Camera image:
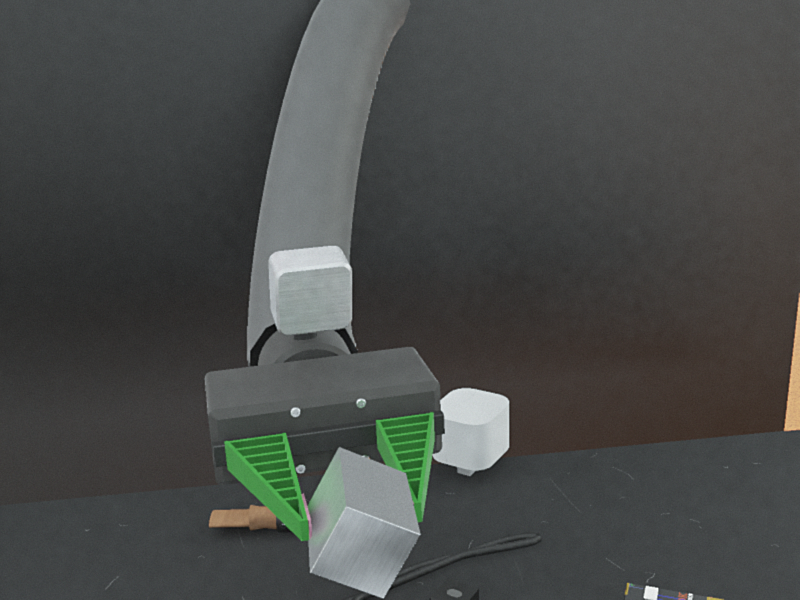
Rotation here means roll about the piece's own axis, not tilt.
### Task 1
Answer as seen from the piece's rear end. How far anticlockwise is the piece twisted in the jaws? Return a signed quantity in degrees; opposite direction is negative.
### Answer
29
